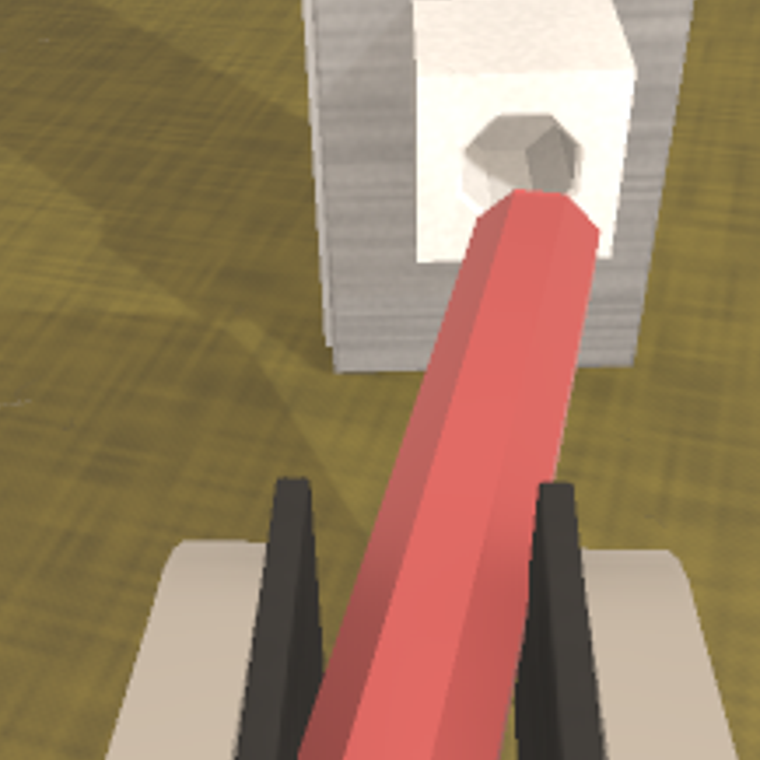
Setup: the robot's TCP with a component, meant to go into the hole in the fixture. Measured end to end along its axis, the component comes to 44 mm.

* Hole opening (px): (519, 171)
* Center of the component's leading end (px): (536, 243)
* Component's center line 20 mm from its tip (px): (483, 446)
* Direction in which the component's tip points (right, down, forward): [0.26, -0.70, 0.67]
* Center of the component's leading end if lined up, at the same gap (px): (535, 262)
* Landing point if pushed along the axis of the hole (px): (520, 154)

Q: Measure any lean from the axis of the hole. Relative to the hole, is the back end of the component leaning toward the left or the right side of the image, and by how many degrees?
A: Toward the left side, 13 degrees

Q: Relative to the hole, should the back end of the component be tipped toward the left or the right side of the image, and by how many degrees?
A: Toward the right side, 13 degrees

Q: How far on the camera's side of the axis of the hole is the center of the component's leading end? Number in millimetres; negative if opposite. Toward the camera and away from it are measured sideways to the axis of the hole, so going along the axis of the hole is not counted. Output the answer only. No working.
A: +1.4

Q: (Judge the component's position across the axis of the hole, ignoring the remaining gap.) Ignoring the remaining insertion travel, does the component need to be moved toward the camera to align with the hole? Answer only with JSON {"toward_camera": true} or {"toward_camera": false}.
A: {"toward_camera": false}
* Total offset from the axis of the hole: 1.4 mm
